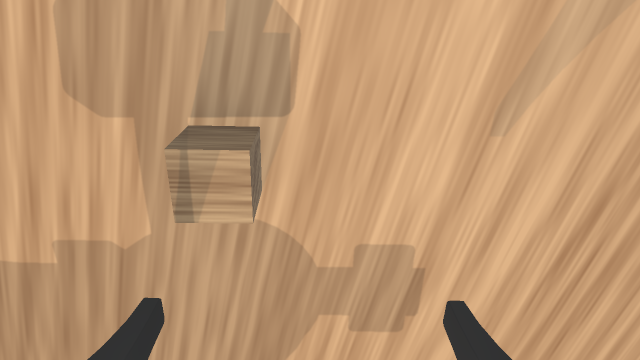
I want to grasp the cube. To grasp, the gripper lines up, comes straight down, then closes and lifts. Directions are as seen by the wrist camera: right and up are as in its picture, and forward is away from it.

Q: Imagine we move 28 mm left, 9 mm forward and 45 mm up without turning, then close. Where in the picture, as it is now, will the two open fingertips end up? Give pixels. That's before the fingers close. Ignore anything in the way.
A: (84, 150) and (346, 155)

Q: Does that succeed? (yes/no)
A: yes
